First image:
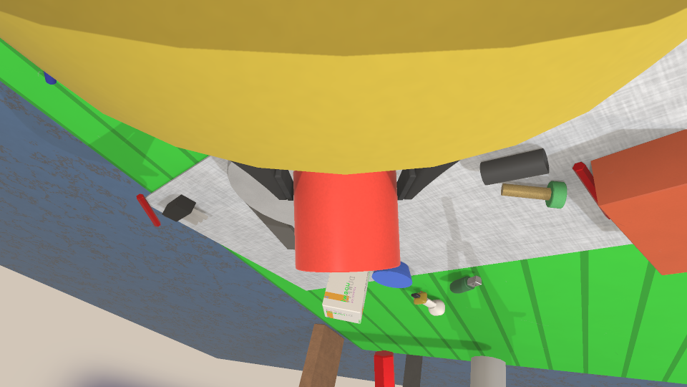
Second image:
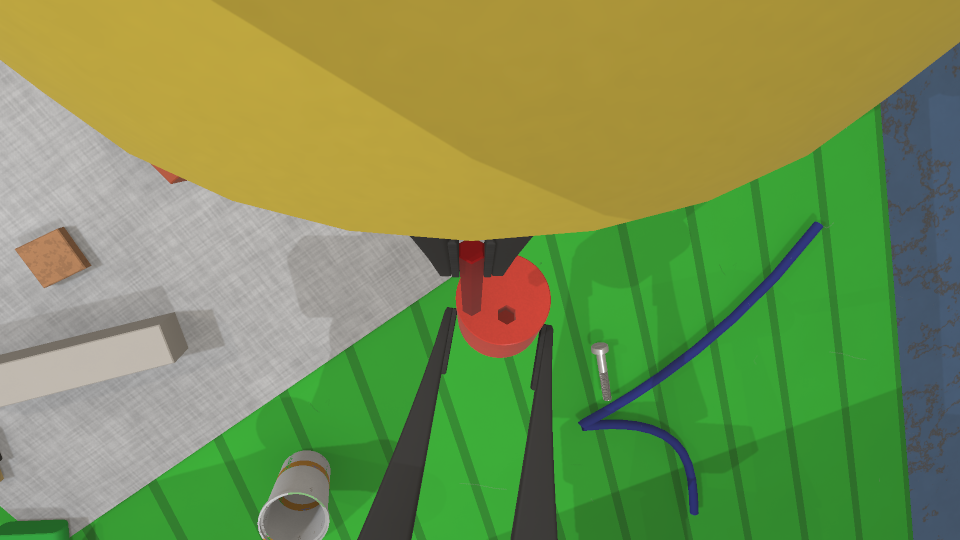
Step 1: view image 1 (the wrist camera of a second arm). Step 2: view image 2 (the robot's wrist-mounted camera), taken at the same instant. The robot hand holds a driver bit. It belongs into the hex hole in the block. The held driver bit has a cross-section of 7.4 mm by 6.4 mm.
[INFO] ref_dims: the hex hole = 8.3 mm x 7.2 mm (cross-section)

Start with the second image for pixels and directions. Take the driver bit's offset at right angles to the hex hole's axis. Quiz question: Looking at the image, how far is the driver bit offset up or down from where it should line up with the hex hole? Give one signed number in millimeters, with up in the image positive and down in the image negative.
-3 mm

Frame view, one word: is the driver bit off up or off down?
down

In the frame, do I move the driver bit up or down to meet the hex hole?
up

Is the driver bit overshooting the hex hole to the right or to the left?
left
